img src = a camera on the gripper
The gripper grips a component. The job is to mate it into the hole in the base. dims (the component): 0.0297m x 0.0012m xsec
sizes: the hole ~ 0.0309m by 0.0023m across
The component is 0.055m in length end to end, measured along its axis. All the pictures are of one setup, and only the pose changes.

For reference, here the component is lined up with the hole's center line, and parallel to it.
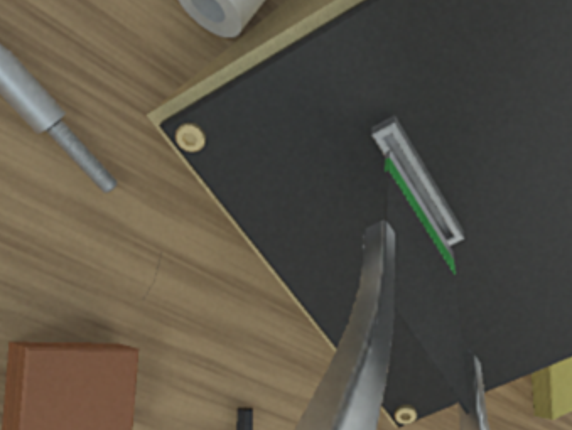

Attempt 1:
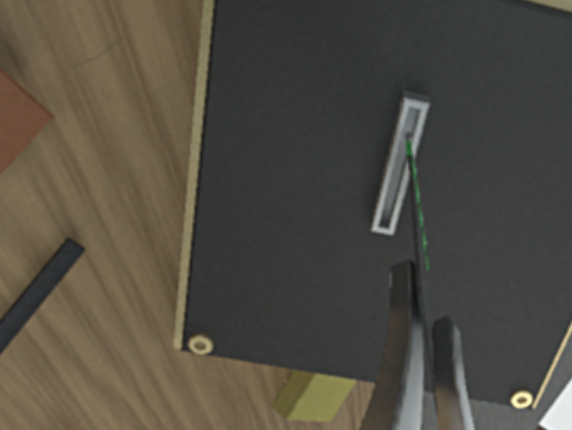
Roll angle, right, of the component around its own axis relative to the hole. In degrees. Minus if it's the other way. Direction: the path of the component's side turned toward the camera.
-22
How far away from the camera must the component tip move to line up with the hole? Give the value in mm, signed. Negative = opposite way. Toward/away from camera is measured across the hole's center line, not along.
-1.7
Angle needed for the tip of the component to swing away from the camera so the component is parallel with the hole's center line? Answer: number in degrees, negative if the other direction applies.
4
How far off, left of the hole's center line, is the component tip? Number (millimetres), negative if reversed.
-3.7
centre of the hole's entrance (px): x=398, y=171

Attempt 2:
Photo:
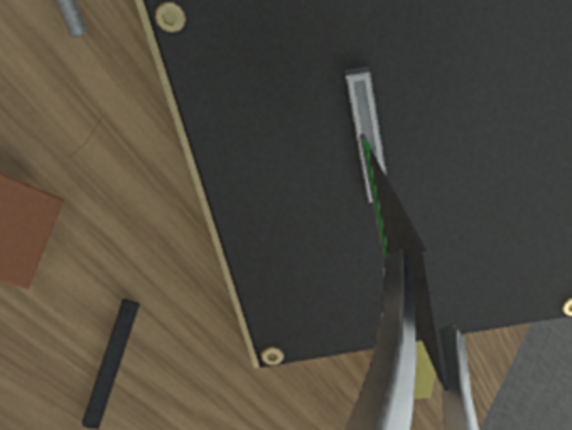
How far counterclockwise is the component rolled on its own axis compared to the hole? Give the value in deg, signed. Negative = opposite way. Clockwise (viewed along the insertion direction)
1
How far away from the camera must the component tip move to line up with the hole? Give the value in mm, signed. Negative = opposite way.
-2.0
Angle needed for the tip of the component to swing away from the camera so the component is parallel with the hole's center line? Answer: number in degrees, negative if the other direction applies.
-1
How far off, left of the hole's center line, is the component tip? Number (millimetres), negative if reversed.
0.8
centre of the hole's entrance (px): x=369, y=141

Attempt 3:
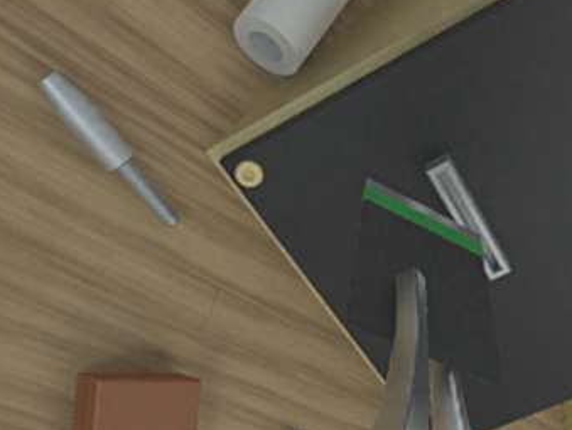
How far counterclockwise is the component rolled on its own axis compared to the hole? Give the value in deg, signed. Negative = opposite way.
32
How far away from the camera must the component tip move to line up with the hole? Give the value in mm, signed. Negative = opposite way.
9.1
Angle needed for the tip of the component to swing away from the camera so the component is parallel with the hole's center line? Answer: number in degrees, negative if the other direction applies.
-1
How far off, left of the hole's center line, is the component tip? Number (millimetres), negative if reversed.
10.4
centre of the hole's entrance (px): x=470, y=224
